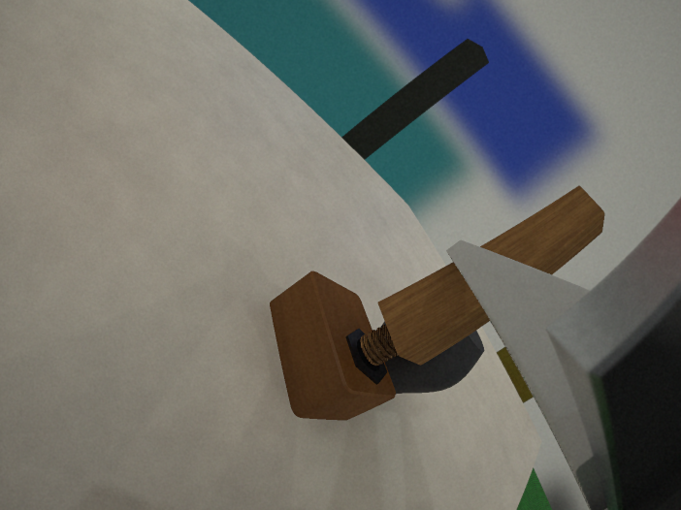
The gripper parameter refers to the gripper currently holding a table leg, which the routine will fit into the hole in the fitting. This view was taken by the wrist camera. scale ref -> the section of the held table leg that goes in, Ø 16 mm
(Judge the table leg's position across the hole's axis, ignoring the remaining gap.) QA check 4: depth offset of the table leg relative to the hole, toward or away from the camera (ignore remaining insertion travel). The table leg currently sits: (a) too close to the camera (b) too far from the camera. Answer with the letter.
a

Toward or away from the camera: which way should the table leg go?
Away from the camera

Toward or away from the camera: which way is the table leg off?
Toward the camera

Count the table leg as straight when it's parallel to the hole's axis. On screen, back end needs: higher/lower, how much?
Higher, 2°

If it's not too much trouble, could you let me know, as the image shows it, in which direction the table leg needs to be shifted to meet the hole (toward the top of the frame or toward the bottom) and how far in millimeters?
Toward the bottom of the frame, 1 mm

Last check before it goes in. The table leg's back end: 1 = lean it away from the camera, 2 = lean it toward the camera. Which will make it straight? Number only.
2
